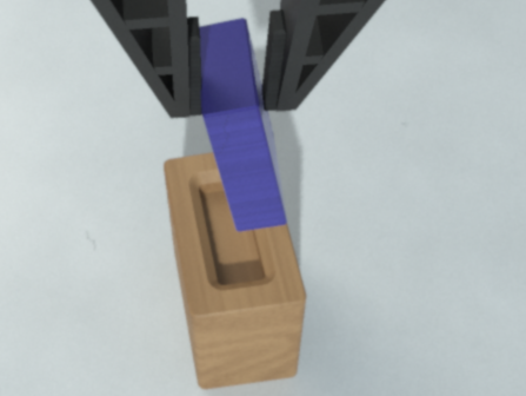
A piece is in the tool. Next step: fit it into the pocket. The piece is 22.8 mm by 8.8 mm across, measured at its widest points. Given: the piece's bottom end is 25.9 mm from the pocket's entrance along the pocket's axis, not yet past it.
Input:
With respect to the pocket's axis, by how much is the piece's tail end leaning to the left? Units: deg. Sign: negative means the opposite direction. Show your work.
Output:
Lower end at (255, 180)
20 mm back along its center line: (234, 100)
If it were straight, that would be at (256, 116)
The difference has a component of 22.0 px to the left
At about 6.16 px/mm, that's 22.0 / 6.16 = 3.6 mm
Its tail end leans asin(3.6 / 20) = 10° that way, so its lower end points to the right
So: 10
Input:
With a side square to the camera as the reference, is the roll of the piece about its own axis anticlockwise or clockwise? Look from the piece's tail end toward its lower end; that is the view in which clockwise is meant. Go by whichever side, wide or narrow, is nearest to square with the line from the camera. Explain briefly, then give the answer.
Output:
Across its lower end, its midline runs from (233, 183) to (277, 176)
Square to the camera, that would run from (234, 185) to (277, 175)
So it's rolled about 5° clockwise
So: Clockwise
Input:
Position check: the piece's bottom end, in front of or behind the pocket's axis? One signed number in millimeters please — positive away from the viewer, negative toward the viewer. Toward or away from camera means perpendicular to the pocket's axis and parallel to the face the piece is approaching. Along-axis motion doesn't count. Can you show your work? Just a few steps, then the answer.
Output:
Lower end at (255, 180), pocket at (230, 225)
Gap along the axis ≈ 25.9 mm
Pushed straight in, it lands at (254, 247)
Its miss has a component of 20.8 px toward the viewer
Scale that way ≈ 4.42 px/mm
Offset = 20.8 / 4.42 = 4.7 mm
So: -4.7
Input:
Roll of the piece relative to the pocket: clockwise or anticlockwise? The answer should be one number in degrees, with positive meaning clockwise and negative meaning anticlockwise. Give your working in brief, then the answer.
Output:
Across its lower end, its midline runs from (233, 183) to (277, 176)
Matched to the pocket, that would run from (234, 185) to (277, 175)
So it's rolled about 6° clockwise
So: 6
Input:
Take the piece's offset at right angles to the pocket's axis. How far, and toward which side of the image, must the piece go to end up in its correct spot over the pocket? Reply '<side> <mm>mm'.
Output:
left 4.8mm
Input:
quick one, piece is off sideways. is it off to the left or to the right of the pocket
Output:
to the right
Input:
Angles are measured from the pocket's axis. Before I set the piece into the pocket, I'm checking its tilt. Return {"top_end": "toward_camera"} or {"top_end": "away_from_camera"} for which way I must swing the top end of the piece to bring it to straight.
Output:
{"top_end": "toward_camera"}
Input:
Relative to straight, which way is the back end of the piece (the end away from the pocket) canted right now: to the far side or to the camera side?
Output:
Far side
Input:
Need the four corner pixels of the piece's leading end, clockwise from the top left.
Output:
(229, 141), (271, 133), (285, 224), (238, 231)
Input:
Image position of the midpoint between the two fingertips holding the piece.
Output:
(231, 103)
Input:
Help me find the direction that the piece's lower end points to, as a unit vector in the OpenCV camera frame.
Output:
[0.30, 0.74, 0.60]
